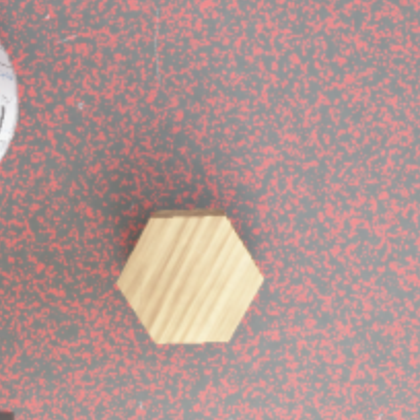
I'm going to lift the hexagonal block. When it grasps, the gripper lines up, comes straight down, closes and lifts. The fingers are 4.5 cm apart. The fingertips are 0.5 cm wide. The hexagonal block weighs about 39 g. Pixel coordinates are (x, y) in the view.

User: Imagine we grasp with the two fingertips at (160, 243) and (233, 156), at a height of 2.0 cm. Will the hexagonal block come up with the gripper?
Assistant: No.
